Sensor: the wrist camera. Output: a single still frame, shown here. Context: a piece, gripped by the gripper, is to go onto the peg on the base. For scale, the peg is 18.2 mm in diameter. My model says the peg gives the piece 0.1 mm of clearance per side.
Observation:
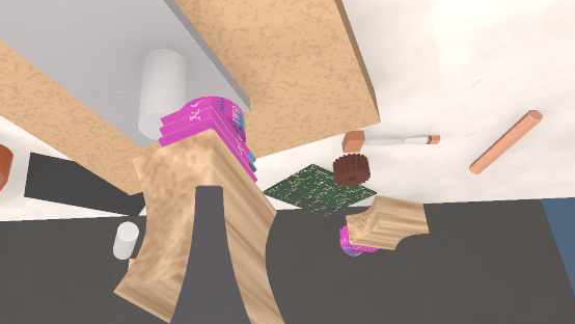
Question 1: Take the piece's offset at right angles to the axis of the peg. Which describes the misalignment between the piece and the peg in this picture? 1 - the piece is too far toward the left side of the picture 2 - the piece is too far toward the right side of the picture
2

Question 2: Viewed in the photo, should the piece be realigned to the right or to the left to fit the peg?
Left

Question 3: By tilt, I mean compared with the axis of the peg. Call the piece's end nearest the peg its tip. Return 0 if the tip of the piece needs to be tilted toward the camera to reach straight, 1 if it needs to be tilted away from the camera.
0

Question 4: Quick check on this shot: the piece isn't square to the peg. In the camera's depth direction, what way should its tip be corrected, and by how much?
Toward the camera, 8.5°

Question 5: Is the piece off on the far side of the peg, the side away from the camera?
No

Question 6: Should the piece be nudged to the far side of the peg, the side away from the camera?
Yes

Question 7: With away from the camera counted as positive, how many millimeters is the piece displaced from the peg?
-14.9 mm
